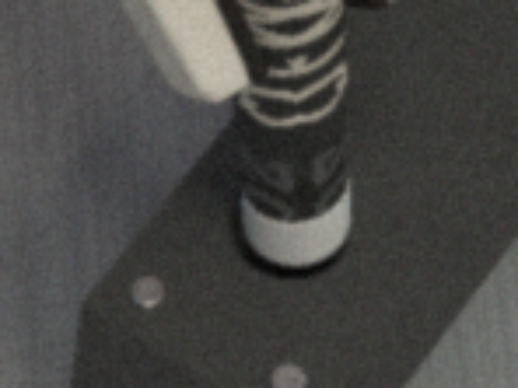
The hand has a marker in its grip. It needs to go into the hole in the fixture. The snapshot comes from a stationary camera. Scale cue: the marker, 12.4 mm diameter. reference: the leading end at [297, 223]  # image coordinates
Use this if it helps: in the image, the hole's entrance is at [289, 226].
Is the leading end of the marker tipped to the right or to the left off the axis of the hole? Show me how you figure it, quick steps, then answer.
Leading end at [297, 223]
30 mm back along its center line: [289, 79]
If it were straight, that would be at [337, 78]
The difference has a component of 46.4 px to the left
At about 9.33 px/mm, that's 46.4 / 9.33 = 5.0 mm
Its rear end leans asin(5.0 / 30) = 10° that way, so its leading end points to the right
=> Right
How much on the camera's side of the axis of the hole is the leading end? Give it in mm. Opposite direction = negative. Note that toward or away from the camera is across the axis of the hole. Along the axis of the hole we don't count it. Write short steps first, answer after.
Leading end at [297, 223], hole at [289, 226]
Gap along the axis ≈ 2.4 mm
Pushed straight in, it lands at [294, 234]
Its miss has a component of 6.1 px nearer to the camera
Scale that way ≈ 7.23 px/mm
Offset = 6.1 / 7.23 = 0.8 mm
=> 0.8
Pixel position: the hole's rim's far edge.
[302, 180]
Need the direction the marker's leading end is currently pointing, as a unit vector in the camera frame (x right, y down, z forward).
[0.17, 0.39, 0.90]
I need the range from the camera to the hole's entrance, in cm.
33.0 cm
